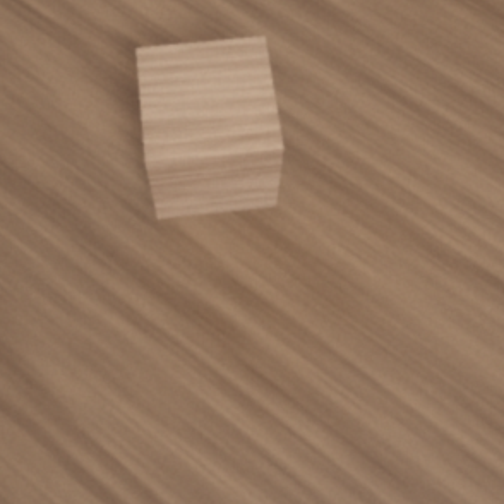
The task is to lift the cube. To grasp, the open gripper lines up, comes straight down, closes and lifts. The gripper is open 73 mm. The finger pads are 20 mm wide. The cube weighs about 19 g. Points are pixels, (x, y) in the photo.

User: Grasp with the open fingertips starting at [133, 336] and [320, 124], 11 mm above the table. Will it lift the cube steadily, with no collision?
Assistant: No
